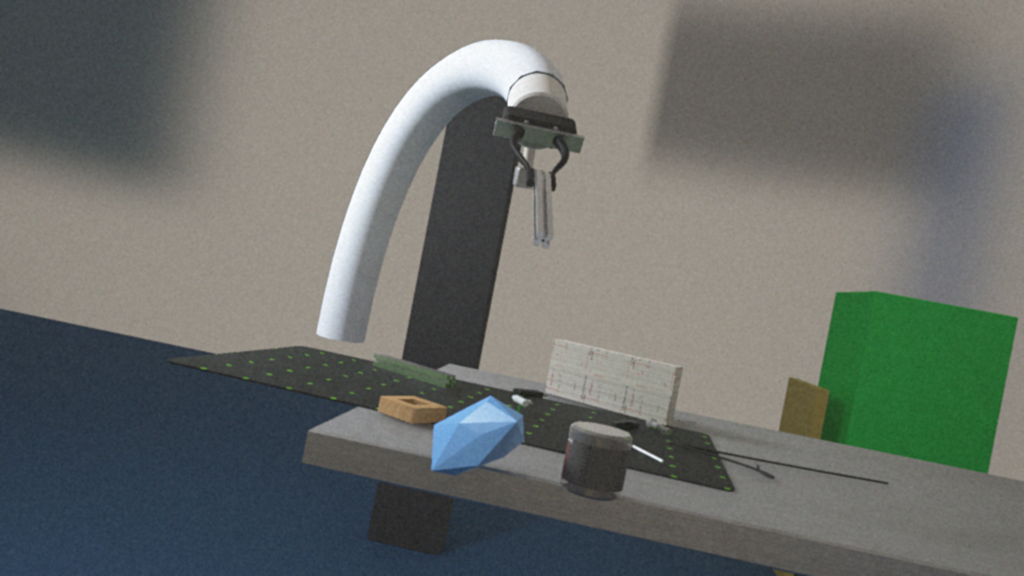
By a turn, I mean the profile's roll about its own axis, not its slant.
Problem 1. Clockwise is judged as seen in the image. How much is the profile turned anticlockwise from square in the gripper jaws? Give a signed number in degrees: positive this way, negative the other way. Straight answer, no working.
-7
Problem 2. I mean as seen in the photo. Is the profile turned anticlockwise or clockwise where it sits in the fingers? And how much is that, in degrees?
7 deg clockwise
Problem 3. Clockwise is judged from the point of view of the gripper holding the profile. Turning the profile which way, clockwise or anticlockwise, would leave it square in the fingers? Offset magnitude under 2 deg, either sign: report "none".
Clockwise
